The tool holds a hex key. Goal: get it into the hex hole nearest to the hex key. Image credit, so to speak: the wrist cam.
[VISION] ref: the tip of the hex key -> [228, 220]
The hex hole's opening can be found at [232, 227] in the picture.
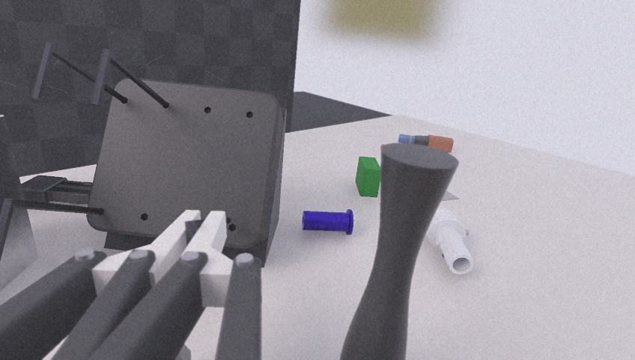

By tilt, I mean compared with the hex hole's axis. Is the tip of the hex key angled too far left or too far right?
Too far left

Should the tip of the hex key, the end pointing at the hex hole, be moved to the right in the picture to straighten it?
Yes

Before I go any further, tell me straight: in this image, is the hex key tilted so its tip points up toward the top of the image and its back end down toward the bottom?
Yes

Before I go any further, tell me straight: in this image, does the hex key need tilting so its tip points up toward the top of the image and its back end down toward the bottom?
No

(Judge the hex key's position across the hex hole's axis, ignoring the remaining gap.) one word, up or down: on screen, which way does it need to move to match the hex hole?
down

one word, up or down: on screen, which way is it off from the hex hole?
up

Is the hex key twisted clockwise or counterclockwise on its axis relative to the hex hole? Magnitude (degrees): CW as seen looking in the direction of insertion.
Unclear from this view: somewhere between 15 degrees clockwise and 22 degrees counterclockwise. I'd look again from closer, or from another side.
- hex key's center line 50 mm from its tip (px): [198, 224]
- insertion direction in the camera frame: [0.00, 0.15, 0.99]
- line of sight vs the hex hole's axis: 13 degrees
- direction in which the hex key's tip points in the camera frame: [-0.03, 0.10, 0.99]

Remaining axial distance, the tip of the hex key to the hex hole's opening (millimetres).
Can't tell exactly from nearly end-on: probably 0 to 11 mm. A look from the side would help.
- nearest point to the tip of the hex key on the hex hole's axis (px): [229, 227]
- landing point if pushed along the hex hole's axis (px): [231, 220]
